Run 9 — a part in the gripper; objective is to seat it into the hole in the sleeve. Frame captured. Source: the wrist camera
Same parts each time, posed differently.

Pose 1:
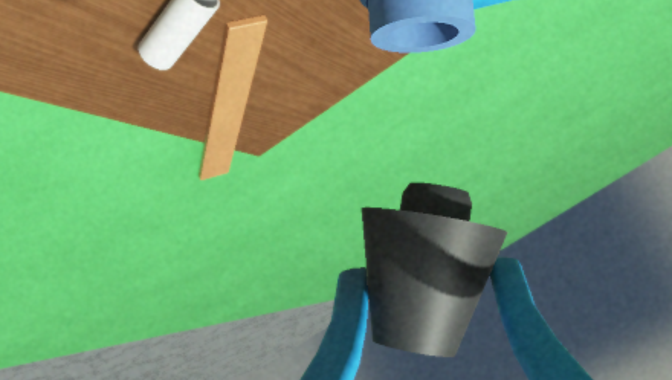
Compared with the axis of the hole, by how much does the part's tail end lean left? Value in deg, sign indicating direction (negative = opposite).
14
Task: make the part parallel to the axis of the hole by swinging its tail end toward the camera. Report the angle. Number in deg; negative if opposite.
1
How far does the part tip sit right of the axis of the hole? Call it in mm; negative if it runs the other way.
0.4

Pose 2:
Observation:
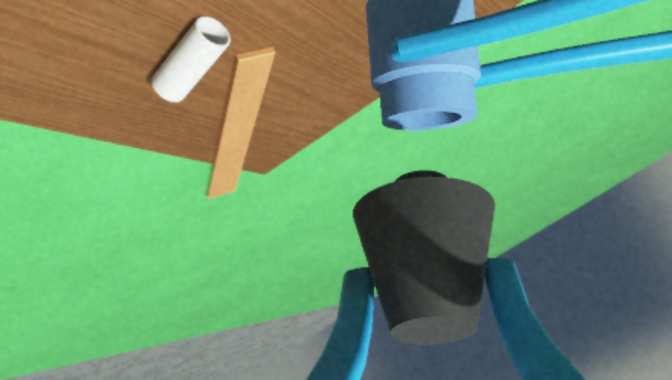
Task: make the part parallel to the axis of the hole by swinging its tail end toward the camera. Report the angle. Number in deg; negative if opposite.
-21
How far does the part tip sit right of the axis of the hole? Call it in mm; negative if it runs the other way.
-2.7

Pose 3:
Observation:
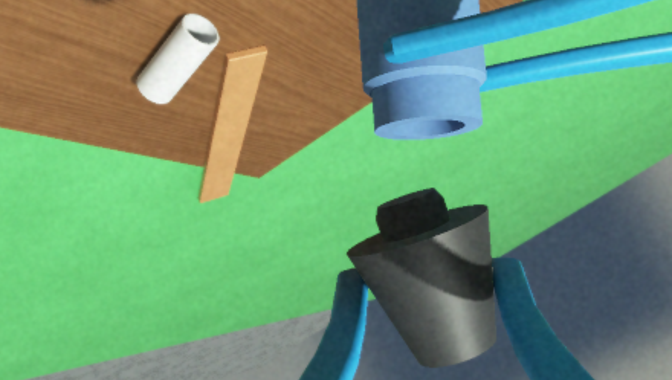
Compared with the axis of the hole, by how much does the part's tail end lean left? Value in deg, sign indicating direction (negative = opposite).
-14
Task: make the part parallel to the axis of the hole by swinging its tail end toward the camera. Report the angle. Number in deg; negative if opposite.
13
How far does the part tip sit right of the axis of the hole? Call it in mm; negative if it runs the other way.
-5.0

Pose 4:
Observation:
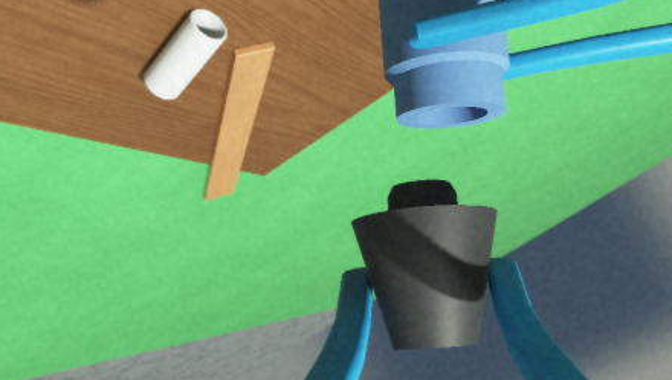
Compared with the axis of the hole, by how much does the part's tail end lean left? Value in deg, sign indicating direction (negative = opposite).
0
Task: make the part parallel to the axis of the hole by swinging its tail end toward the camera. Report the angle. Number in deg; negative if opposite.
-3
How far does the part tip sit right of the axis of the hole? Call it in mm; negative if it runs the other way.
-6.4

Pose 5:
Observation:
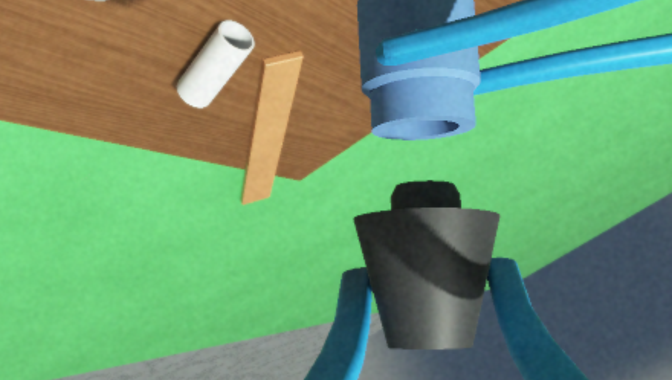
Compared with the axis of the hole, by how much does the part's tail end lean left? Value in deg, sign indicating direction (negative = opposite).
2
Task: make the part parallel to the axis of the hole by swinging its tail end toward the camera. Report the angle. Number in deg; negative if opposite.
-1
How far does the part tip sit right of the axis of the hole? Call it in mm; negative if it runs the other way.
-0.5

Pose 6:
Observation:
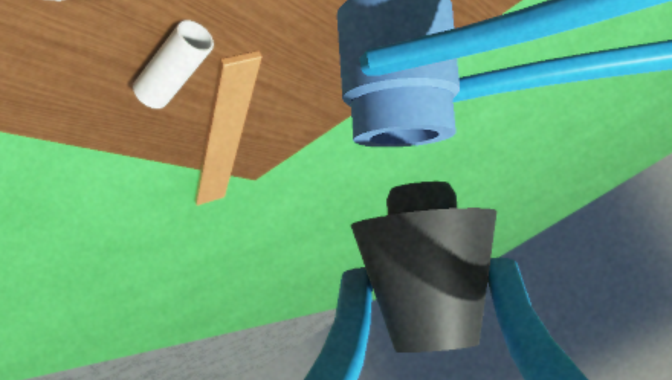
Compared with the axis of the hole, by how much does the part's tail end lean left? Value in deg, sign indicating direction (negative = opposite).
-1
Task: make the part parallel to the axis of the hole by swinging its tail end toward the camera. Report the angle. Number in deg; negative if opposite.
-1
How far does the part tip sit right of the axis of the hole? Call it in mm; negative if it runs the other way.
2.1
